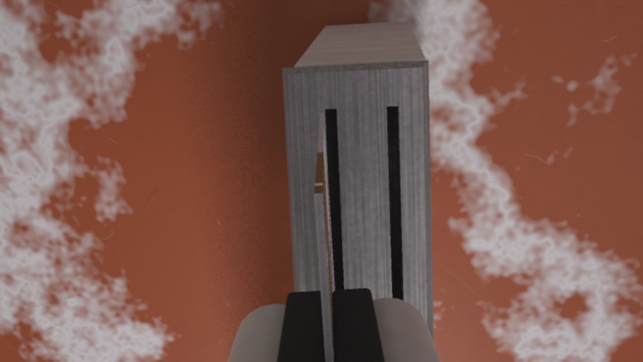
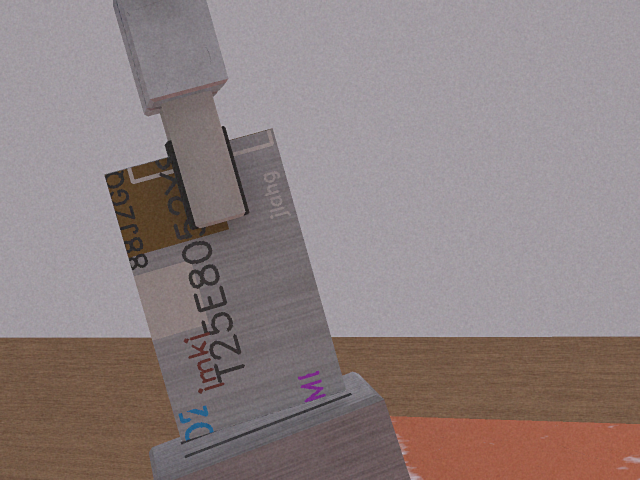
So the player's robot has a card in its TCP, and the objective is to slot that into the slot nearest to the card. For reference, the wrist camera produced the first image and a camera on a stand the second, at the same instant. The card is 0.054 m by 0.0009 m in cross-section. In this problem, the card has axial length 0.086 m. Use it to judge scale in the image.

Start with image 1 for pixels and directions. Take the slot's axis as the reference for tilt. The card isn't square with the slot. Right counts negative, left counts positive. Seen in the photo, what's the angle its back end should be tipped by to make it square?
6°
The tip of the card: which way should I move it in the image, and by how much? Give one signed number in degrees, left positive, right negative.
-6°
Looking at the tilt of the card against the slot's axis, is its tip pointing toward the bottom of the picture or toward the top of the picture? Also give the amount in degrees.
up, 3°
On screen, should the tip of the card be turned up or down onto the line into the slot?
down
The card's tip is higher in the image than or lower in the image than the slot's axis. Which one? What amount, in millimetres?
0 mm
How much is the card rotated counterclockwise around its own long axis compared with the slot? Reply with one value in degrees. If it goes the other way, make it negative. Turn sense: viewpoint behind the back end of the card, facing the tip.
+1
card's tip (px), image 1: (328, 217)
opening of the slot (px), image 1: (335, 215)
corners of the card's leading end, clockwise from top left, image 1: (320, 118), (324, 118), (336, 310), (332, 310)
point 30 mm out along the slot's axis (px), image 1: (324, 245)
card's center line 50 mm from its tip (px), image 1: (330, 295)
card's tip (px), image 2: (264, 415)
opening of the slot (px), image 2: (268, 425)
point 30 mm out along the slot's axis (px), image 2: (238, 337)
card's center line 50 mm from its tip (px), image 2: (221, 262)
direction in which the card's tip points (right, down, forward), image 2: [0.27, 0.96, 0.06]
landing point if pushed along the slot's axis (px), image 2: (268, 426)
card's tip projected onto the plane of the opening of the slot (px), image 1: (330, 214)
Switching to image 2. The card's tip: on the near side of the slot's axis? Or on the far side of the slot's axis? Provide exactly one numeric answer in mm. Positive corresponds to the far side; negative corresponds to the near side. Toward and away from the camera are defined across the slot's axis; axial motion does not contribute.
-1
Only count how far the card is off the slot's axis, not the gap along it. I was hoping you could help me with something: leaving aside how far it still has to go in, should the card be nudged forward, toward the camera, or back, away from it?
back
